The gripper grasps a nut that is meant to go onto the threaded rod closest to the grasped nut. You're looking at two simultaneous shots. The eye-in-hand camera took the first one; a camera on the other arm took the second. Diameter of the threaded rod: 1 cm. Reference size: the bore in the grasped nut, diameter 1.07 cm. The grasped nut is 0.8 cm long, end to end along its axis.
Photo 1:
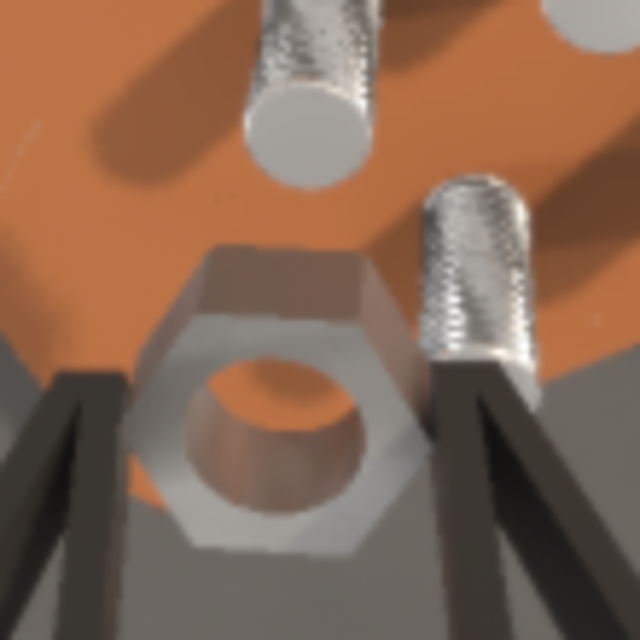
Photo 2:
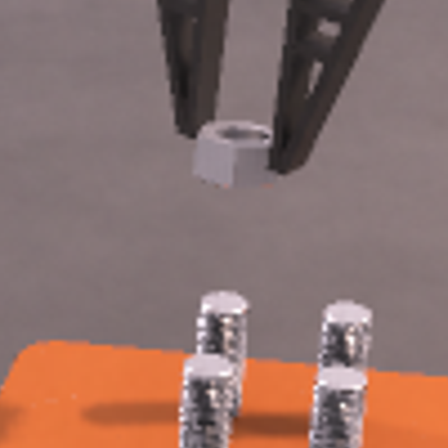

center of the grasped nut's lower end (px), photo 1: (286, 358)
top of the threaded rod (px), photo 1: (307, 137)
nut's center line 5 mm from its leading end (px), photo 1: (279, 404)
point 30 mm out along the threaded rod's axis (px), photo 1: (274, 394)
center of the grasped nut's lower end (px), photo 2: (236, 176)
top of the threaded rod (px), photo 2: (224, 301)
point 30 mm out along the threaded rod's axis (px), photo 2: (233, 164)
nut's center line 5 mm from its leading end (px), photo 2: (239, 151)
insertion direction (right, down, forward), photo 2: [0.00, 0.85, 0.52]
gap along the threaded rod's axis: 27.4 mm
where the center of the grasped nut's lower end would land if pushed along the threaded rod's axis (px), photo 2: (228, 301)
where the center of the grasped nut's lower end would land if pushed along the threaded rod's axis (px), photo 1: (314, 129)
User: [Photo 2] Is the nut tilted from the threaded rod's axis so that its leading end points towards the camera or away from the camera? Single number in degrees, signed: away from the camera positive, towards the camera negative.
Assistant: -5.2
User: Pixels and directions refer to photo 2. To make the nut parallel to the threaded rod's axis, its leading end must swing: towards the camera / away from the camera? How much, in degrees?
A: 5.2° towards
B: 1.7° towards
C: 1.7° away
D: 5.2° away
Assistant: D
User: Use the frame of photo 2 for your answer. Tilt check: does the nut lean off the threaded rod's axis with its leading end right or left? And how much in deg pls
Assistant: 2.9° left
